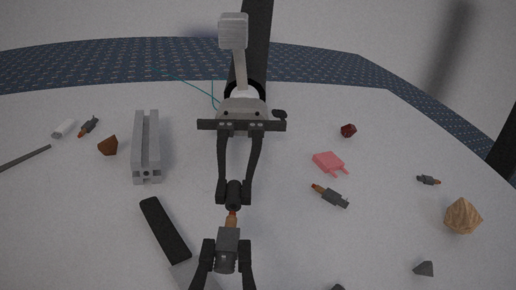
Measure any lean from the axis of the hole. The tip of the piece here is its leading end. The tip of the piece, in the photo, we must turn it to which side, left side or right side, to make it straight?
left
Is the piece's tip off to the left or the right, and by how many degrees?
The right, 4.0°
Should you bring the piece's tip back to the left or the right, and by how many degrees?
The left, 4.0°
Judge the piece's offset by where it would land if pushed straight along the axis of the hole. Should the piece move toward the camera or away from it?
away
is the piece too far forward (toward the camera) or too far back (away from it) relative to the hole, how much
too far forward, 1.5 mm
